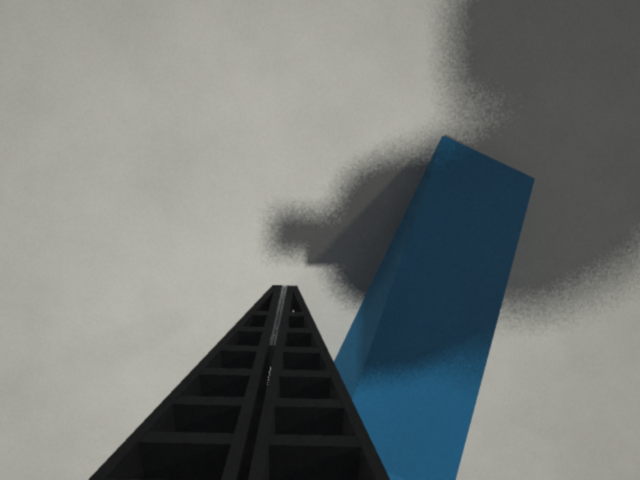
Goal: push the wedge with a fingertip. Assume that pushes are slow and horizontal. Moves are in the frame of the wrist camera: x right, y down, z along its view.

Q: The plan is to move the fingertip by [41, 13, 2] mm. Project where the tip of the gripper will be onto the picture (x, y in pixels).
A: [403, 330]

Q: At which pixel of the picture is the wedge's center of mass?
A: [418, 330]

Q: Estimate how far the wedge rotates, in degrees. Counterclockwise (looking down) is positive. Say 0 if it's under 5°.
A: 0
